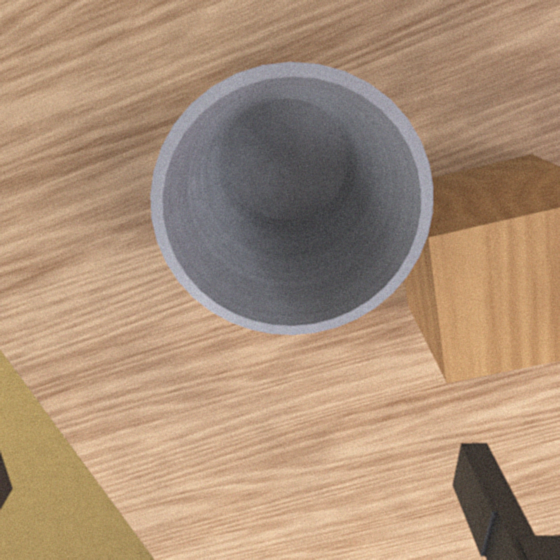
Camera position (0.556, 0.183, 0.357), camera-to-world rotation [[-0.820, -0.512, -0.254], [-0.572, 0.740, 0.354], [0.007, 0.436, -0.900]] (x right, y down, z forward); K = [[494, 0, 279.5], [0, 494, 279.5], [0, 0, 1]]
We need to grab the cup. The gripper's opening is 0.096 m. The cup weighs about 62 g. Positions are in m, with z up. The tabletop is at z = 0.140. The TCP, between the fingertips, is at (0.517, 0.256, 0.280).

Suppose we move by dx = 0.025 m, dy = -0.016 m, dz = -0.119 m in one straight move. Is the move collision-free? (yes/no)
no
